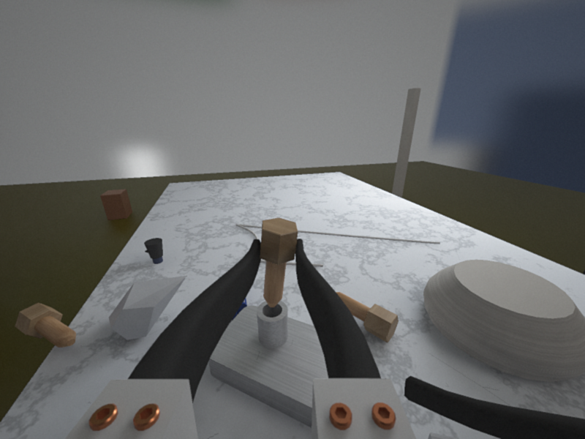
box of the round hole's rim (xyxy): [262, 302, 282, 317]
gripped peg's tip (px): (272, 304)
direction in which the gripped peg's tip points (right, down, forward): [-0.11, 0.91, 0.41]
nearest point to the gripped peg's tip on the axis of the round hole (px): (271, 303)
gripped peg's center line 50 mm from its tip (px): (277, 244)
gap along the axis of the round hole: 6.0 mm
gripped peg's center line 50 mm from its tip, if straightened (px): (269, 242)
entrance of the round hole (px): (272, 309)
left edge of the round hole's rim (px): (262, 310)
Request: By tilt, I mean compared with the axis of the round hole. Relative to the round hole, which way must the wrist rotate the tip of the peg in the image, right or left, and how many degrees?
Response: Right, 6 degrees
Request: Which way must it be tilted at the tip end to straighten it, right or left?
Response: right
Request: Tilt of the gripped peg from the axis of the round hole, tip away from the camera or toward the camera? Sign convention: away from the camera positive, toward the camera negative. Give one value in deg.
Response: +2
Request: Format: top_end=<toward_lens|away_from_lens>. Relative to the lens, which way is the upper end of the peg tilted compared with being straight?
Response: top_end=toward_lens
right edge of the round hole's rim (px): (282, 309)
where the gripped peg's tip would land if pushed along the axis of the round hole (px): (272, 311)
